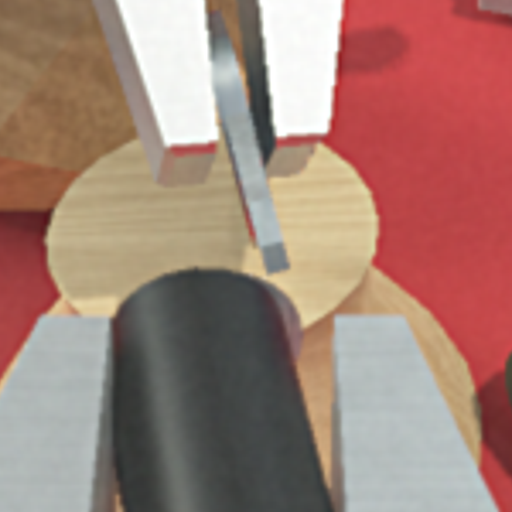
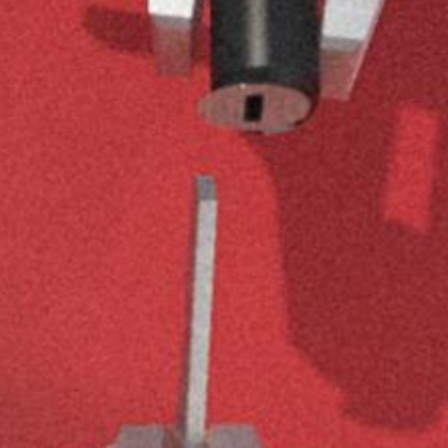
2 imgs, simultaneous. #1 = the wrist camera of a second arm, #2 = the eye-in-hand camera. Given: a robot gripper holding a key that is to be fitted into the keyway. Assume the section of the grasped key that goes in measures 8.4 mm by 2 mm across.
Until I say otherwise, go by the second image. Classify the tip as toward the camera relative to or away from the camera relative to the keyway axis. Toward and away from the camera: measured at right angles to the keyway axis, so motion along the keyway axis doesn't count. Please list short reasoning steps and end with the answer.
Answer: The second image: tip at (202, 176), keyway at (253, 108)
The first image: tip at (275, 258), keyway at (212, 344)
Let g be the gap along the axis, d the offset away from the second image's camera, and s the offset to the right in the second image
s ≈ -6.5 mm
In the second image it looks 8.2 mm out along the axis: 0.92 g + 0.4 d + 0.01 s = 8.2
In the first image it looks 5.7 mm out along the axis: 0.65 g - 0.75 d + 0.13 s = 5.7
Solving: g = 9.3 mm, d = -0.7 mm
=> toward
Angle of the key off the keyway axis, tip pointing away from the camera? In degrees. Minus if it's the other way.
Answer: -19
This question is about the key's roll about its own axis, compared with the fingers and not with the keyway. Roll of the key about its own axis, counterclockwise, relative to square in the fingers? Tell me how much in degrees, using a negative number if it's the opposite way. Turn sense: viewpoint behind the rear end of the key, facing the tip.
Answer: -11
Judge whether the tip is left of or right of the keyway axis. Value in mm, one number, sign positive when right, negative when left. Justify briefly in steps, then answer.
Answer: Tip at (202, 176), keyway at (253, 108)
Gap along the axis ≈ 9.3 mm
Pushed straight in, it lands at (202, 106)
Its miss has a component of 51.2 px left
Scale that way ≈ 7.9 px/mm
Offset = 51.2 / 7.9 = 6.5 mm
=> -6.5
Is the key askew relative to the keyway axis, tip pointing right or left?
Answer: right
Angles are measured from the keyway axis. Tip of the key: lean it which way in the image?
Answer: Left
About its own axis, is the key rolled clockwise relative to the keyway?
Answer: yes
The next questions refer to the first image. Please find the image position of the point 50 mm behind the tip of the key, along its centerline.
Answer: (231, 110)
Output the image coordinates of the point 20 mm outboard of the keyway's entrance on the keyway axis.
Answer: (180, 195)
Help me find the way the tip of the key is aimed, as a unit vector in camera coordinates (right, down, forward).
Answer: [0.08, 0.17, -0.98]
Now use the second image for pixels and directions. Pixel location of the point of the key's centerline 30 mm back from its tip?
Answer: (189, 417)
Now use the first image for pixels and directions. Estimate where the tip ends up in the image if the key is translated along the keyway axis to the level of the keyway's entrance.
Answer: (294, 331)
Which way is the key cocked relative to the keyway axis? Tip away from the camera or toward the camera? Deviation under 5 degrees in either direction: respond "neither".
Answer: toward
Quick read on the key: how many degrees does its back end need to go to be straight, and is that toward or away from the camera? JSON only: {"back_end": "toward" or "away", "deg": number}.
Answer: {"back_end": "toward", "deg": 20}
